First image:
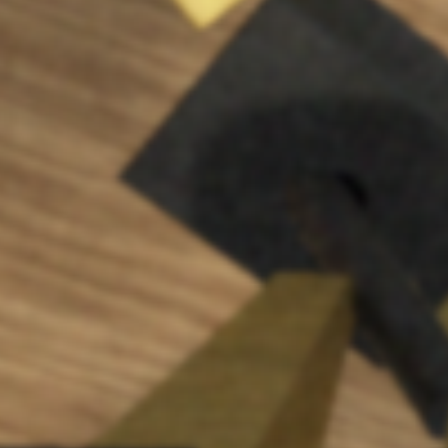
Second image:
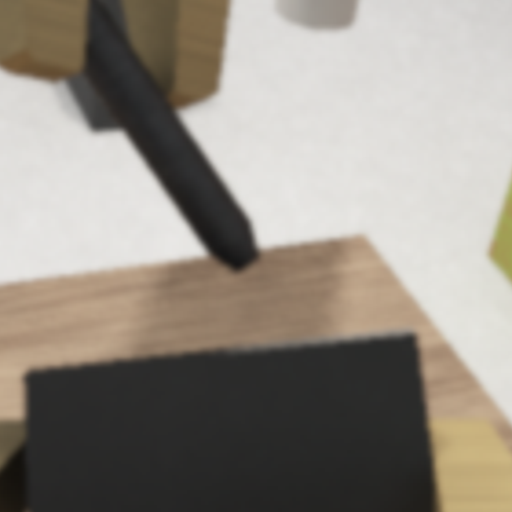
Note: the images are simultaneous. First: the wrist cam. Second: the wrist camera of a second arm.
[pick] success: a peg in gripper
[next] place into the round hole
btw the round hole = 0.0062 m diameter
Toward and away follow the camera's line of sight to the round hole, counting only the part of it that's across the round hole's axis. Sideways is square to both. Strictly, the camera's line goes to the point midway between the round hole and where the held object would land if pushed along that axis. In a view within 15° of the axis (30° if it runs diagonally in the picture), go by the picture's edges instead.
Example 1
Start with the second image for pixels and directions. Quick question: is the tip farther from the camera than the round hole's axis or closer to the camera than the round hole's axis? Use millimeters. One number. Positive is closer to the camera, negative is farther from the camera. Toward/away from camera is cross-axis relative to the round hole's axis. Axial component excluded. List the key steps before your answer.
The second image: tip at (248, 264), round hole at (201, 361)
The first image: tip at (302, 180), round hole at (339, 198)
Let g be the gap along the axis, d the offset away from the second image's camera, and s the offset to the right in the second image
s ≈ 5.7 mm
In the second image it looks 9.3 mm out along the axis: 1.0 g - 0.08 d = 9.3
In the first image it looks -0.4 mm out along the axis: 0.47 g + 0.82 d - 0.34 s = -0.4
Solving: g = 9.0 mm, d = -3.3 mm
Final answer: 3.3

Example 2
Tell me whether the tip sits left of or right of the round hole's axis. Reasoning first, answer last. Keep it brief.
Tip at (248, 264), round hole at (201, 361)
Gap along the axis ≈ 9.0 mm
Pushed straight in, it lands at (256, 352)
Its miss has a component of 56.3 px right
Scale that way ≈ 9.84 px/mm
Offset = 56.3 / 9.84 = 5.7 mm
Final answer: Right

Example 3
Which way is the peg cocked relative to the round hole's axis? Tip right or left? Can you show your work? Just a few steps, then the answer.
Tip at (248, 264)
20 mm back along its center line: (137, 103)
If it were straight, that would be at (230, 82)
The difference has a component of 93.3 px left
At about 9.66 px/mm, that's 93.3 / 9.66 = 9.7 mm
Its back end leans asin(9.7 / 20) = 29° that way, so its tip points right
Final answer: Right

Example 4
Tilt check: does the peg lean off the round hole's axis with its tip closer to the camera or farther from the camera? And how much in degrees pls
Farther, 17°

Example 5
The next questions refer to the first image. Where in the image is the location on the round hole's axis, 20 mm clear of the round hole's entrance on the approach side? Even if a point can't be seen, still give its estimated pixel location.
(298, 296)

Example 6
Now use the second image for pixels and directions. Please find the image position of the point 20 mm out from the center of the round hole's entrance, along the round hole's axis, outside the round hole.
(185, 175)

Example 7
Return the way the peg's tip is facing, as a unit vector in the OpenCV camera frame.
[0.55, 0.83, 0.11]

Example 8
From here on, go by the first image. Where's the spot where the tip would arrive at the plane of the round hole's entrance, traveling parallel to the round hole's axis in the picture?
(320, 143)
